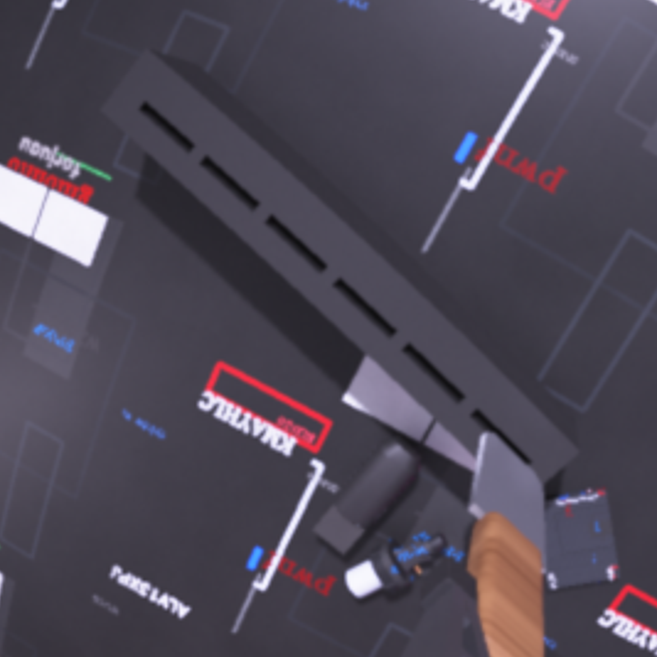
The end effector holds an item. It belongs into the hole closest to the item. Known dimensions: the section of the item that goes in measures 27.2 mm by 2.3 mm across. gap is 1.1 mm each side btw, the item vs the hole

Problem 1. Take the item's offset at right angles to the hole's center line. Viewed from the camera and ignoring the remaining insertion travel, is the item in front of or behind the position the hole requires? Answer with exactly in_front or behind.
in_front
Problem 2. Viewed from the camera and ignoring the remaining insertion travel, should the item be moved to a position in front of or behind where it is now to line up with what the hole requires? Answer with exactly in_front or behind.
behind
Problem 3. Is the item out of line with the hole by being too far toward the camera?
Yes
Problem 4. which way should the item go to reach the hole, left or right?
left
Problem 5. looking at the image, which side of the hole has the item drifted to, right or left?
right
